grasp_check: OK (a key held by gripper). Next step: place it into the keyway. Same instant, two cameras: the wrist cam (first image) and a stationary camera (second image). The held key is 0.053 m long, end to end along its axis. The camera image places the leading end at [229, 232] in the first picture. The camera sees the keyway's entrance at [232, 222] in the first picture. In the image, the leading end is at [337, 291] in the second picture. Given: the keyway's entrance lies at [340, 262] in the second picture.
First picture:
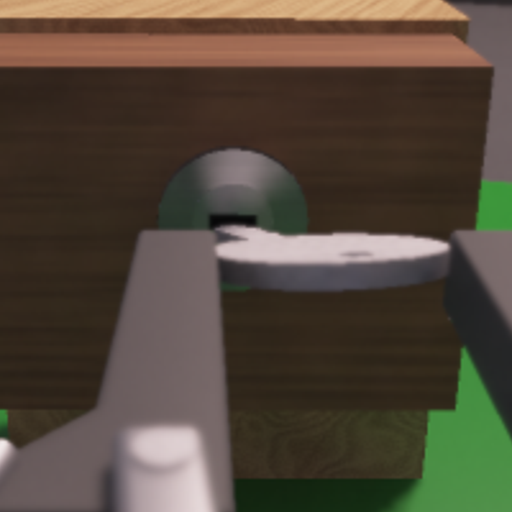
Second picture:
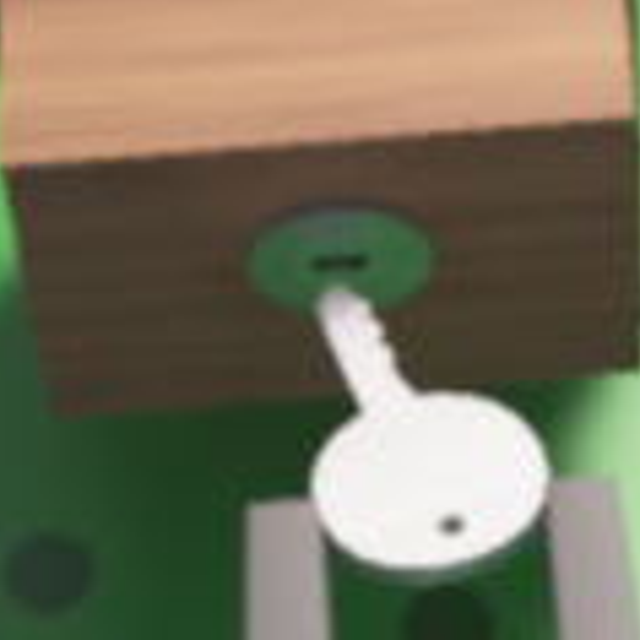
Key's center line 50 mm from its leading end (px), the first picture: [368, 271]
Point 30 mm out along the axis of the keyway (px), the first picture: [240, 300]
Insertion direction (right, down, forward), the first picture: [0.01, -0.38, 0.92]
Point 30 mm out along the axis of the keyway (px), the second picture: [352, 465]
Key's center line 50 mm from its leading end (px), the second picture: [461, 551]
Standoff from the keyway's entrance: 4.2 mm
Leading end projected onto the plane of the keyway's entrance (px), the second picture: [335, 263]
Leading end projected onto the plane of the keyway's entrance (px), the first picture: [228, 223]
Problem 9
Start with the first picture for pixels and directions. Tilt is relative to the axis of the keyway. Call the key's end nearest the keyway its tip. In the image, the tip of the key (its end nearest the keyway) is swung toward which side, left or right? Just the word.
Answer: left
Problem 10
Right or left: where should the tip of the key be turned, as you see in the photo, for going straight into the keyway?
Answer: right
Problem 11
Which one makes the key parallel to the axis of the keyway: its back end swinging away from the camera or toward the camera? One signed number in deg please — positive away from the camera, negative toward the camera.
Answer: 14
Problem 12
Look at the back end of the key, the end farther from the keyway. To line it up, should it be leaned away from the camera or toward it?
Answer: Away
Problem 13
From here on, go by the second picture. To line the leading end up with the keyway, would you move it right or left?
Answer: Right
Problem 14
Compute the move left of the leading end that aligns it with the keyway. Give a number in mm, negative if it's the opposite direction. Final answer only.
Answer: -0.7
